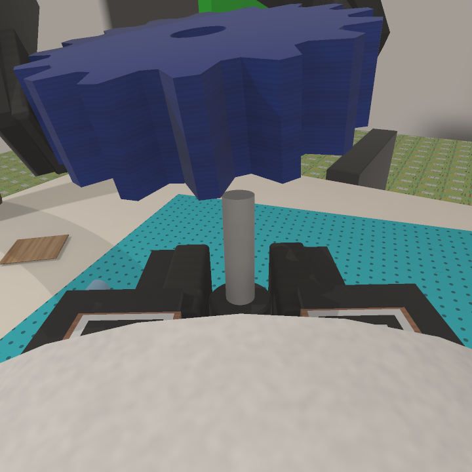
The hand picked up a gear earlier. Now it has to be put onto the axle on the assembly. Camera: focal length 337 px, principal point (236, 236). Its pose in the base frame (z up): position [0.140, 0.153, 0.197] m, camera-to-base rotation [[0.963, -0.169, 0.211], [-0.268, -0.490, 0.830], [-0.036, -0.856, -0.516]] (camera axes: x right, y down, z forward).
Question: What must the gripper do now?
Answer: Swing the gear's back end 5° to the right and 14° further from the camera, pivoting on its leading end. Shift the gear 4.0 mm to the right and 10.6 mm further from the camera. Then slide it straight on.

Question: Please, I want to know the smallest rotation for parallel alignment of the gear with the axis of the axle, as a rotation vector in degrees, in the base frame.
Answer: [-13, 9, 0]

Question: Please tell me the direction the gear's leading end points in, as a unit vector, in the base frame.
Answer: [0.11, 0.12, -0.99]

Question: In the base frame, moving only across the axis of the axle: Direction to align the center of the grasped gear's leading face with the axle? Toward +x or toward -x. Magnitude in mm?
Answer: +x, 6.3 mm
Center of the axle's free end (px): (238, 194)
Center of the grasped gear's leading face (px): (211, 119)
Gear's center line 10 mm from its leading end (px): (200, 44)
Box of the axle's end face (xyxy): [221, 189, 254, 199]
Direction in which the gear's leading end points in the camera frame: [0.11, 0.77, 0.63]
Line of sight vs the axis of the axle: 72°
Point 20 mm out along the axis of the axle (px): (235, 83)
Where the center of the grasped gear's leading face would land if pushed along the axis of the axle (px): (216, 214)
